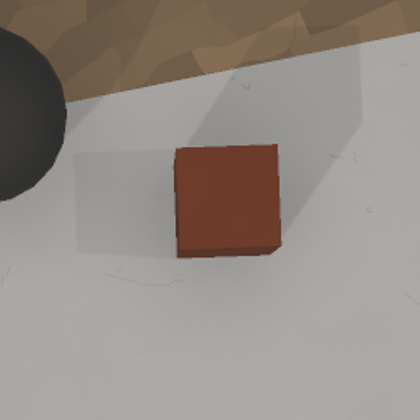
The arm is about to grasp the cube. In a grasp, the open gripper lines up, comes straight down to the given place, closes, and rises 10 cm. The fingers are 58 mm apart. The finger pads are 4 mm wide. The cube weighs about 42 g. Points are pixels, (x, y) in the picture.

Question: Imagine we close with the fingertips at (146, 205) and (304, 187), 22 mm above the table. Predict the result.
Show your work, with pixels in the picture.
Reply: Way in: clear.
The fingers overlap it by 14 mm from their tips.
Width at the pads: 35 mm
Once gripped, the pads press on it about 5° from head-on.
Weight: about 42 g
Center of mass: (224, 204), 2 mm horizontally from the middle of where it's gripped
The pads can hold that.
Answer: It's held firmly, and lifts cleanly.
